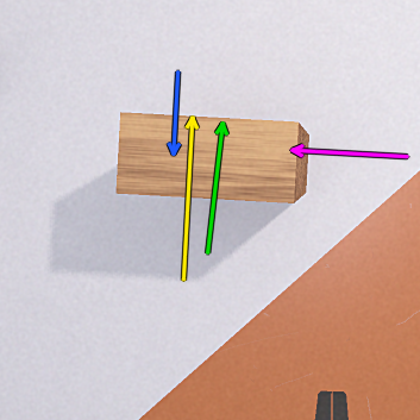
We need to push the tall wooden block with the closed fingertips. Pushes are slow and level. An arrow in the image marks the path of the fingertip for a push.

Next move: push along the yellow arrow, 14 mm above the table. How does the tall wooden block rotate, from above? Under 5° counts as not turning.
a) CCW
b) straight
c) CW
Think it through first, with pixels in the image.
The push goes from (183, 279) to (192, 117).
In the image, it goes mostly up.
The center of mass is at (229, 159). Projected to the push's height, it's at (240, 160).
The push's line passes left of the center of mass.
Pushing up, left of the center of mass, turns it clockwise.
Answer: c
